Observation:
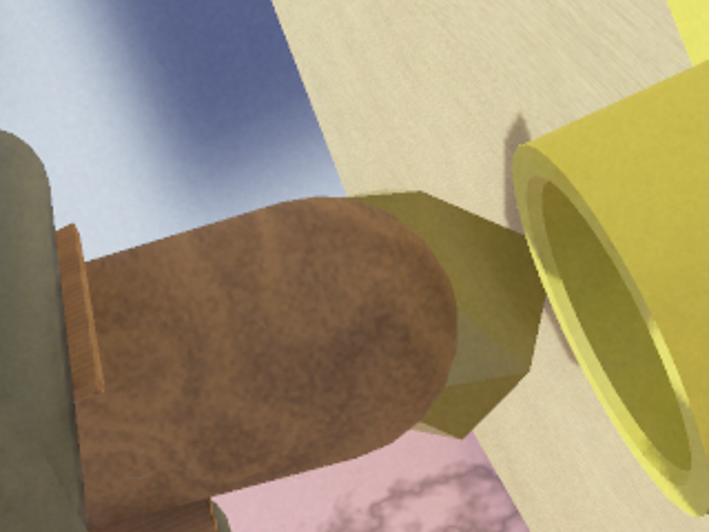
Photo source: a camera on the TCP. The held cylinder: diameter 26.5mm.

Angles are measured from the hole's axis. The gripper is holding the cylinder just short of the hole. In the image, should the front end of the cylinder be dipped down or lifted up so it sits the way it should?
up

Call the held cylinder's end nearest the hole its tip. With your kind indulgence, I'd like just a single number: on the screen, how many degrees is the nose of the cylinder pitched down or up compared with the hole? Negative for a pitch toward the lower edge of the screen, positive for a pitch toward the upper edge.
-8°

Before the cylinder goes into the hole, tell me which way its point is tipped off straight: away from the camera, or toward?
Away

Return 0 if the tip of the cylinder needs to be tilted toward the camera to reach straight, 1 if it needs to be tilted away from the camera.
0

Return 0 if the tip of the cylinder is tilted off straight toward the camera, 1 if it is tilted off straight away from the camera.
1

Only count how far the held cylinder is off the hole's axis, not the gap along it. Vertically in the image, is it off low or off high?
High

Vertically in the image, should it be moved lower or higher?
Lower

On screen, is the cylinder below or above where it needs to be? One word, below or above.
above

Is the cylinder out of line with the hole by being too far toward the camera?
No
